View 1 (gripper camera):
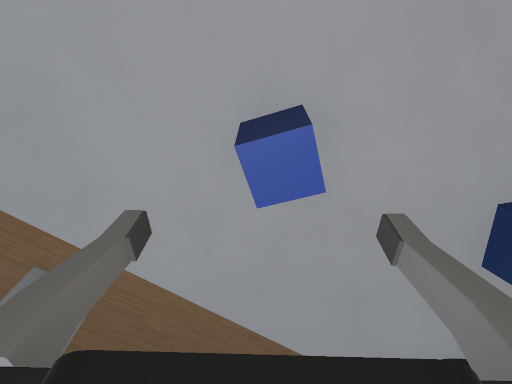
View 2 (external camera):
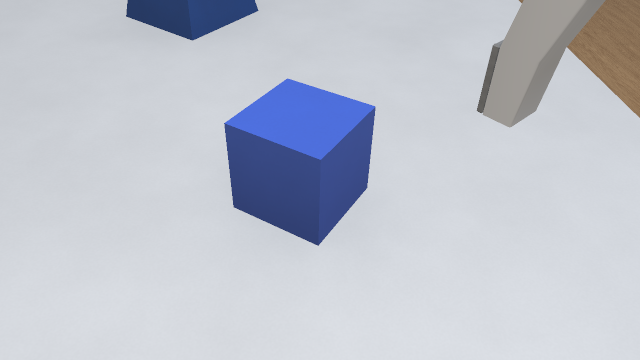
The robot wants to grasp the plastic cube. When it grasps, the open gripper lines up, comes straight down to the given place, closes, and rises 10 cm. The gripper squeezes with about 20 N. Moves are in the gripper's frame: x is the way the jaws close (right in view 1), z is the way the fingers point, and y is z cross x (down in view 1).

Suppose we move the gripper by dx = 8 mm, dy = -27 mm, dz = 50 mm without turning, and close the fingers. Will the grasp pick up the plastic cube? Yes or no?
Yes
